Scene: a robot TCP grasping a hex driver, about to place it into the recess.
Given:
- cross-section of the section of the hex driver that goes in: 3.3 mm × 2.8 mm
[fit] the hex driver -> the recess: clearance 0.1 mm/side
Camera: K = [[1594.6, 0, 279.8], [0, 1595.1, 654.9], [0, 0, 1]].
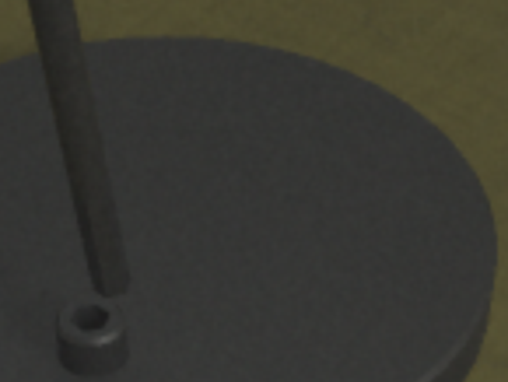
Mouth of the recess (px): (90, 318)
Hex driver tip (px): (112, 287)
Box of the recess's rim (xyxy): [70, 304, 110, 331]
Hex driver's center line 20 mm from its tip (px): (66, 72)
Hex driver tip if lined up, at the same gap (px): (86, 286)
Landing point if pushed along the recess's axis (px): (115, 319)

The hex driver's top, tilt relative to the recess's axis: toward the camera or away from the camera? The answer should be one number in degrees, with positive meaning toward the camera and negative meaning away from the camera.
-1

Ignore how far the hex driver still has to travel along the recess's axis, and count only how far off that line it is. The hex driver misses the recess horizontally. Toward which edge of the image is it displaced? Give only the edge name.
right

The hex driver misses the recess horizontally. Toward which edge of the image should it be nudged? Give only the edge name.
left

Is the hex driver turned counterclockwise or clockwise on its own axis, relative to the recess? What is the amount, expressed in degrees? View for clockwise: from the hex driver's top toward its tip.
Hard to tell from this view: probably between 5° clockwise and 27° counterclockwise. I'd look again from closer, or from another side.
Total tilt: 6°
